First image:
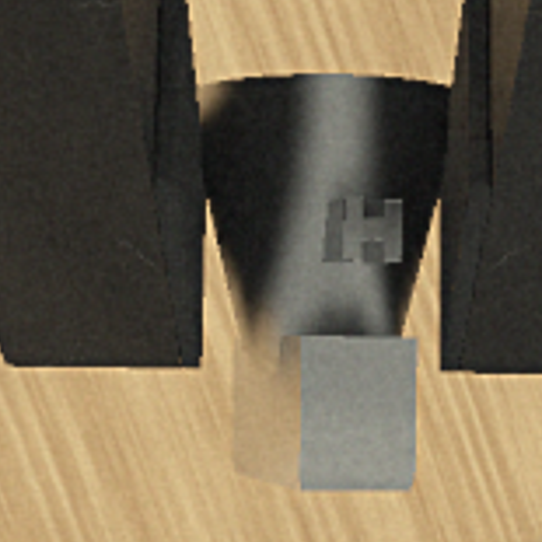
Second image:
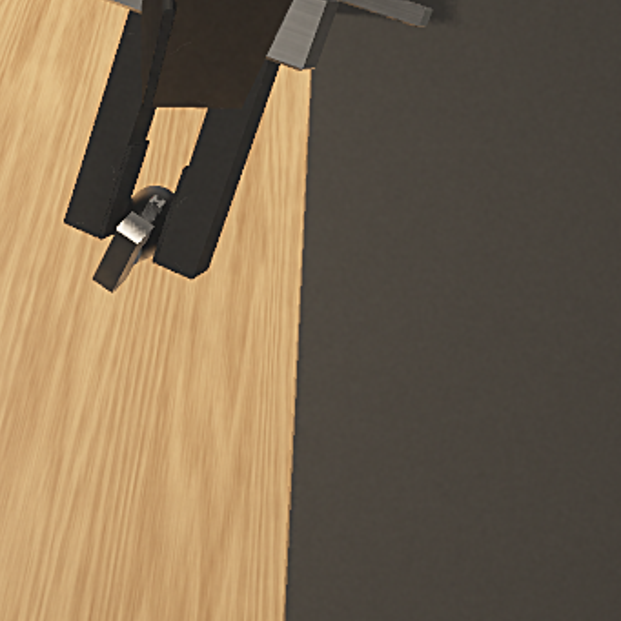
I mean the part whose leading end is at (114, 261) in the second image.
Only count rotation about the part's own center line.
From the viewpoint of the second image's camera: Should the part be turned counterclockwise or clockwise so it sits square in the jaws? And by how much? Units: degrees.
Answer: 13° counterclockwise
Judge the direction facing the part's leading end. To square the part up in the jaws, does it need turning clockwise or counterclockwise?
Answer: Counterclockwise
